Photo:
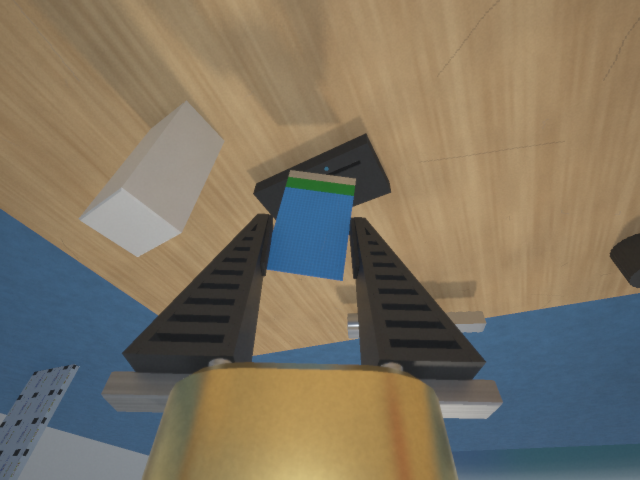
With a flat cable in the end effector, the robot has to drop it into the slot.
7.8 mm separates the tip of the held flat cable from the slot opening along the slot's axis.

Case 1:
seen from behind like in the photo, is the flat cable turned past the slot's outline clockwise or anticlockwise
clockwise
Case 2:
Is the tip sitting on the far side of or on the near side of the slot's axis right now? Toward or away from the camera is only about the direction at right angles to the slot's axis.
near side
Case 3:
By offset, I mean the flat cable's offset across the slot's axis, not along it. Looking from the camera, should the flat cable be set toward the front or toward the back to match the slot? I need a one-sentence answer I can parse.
It should be set toward the back.
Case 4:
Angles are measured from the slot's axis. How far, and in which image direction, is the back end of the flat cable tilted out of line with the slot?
6° to the left
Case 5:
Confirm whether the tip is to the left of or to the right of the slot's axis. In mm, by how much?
3.4 mm left
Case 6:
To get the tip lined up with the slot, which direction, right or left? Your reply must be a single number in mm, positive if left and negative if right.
-3.4
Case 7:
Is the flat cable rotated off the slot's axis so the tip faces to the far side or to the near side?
near side
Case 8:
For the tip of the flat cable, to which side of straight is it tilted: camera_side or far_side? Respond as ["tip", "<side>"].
["tip", "camera_side"]
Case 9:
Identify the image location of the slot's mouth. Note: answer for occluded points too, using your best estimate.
(330, 174)
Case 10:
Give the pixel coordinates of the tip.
(322, 174)
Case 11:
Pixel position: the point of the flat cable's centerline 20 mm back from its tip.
(315, 210)
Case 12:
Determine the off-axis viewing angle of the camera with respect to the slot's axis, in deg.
35
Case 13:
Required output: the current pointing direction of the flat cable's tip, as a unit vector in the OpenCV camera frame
[0.15, -0.82, 0.54]
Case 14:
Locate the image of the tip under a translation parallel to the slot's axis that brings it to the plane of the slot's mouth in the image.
(323, 164)
